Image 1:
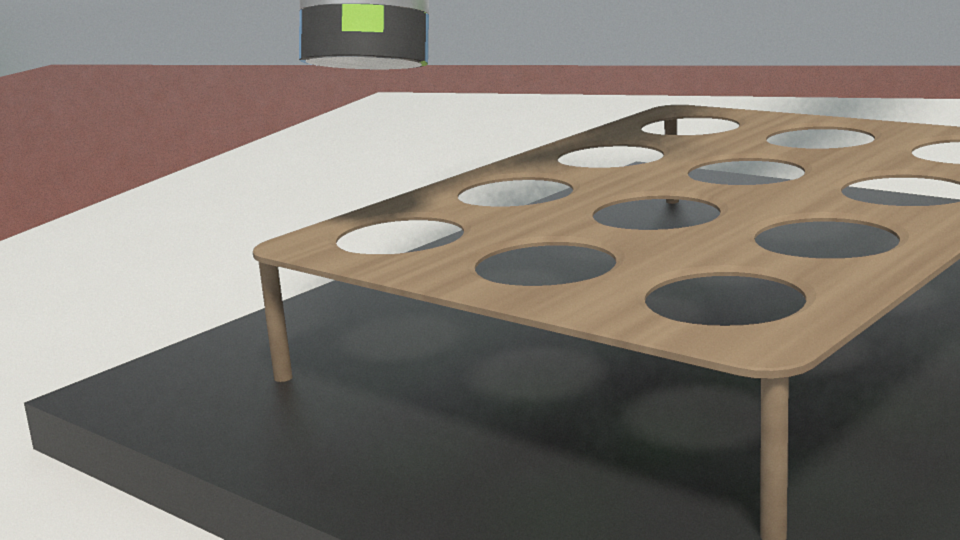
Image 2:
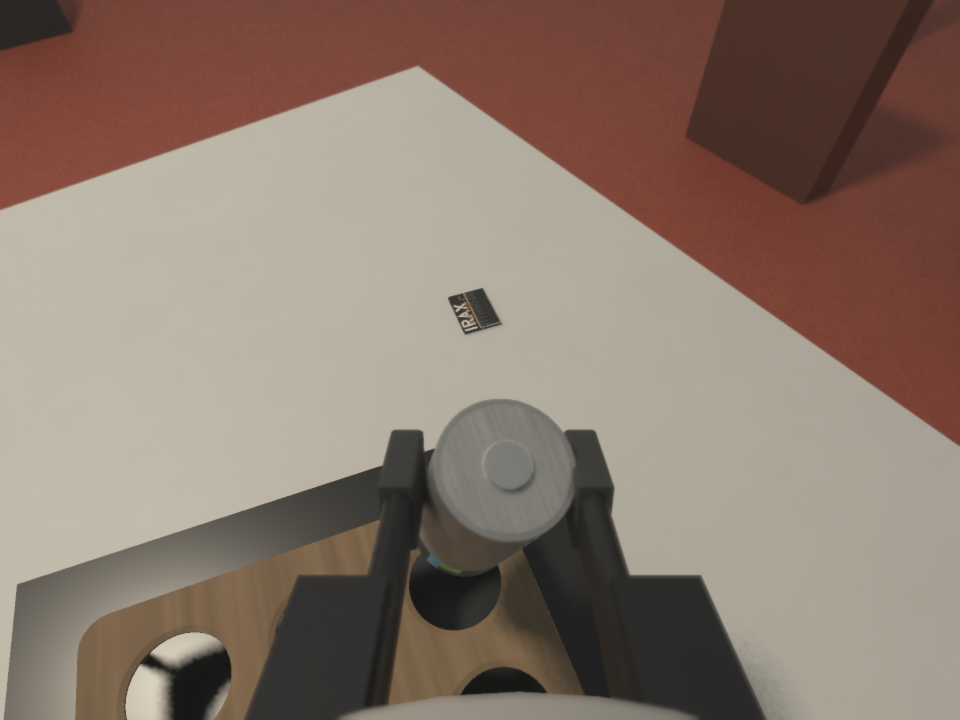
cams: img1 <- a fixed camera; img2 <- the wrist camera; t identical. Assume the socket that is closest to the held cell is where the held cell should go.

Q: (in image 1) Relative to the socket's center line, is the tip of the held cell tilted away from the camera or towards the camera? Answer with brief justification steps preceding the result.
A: If it were straight, the held cell would be seen about 82° from end-on
It's seen about 96° from end-on
Its rear end leans 96 - 82 = 14° away from the camera, so its tip points towards the camera
=> towards
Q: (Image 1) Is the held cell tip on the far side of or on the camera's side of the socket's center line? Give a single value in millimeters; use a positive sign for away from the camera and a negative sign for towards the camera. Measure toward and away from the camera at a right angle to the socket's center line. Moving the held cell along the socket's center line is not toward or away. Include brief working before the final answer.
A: Image 1: tip at (363, 63), socket at (399, 231)
Image 2: tip at (464, 521), socket at (455, 580)
Let g be the gap along the axis, d the offset away from image 1's camera, and s the offset to the right in image 1
s ≈ -5.1 mm
In image 1 it looks 43.9 mm out along the axis: 0.96 g + 0.28 d = 43.9
In image 2 it looks 4.6 mm across the axis (right is positive): 0.86 d - 0.51 s = 4.6
Solving: g = 45.1 mm, d = 2.3 mm
=> +2.3
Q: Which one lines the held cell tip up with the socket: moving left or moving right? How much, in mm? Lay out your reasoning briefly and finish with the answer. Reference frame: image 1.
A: Tip at (363, 63), socket at (399, 231)
Gap along the axis ≈ 45.0 mm
Pushed straight in, it lands at (380, 231)
Its miss has a component of 19.1 px left
Scale that way ≈ 3.75 px/mm
Offset = 19.1 / 3.75 = 5.1 mm
=> 5.1 mm right
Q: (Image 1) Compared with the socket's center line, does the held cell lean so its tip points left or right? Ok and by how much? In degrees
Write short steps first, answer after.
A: Tip at (363, 63)
10 mm back along its center line: (364, 24)
If it were straight, that would be at (359, 24)
The difference has a component of 4.4 px right
At about 3.93 px/mm, that's 4.4 / 3.93 = 1.1 mm
Its rear end leans asin(1.1 / 10) = 6° that way, so its tip points left
=> 6° left
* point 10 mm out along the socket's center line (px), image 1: (396, 195)
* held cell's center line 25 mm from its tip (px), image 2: (478, 503)
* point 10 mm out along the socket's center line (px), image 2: (454, 571)
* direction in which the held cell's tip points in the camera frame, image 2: [-0.18, 0.44, 0.88]
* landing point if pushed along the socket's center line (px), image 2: (466, 570)
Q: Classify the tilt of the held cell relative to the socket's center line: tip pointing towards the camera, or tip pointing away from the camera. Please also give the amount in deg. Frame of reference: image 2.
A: 13° away
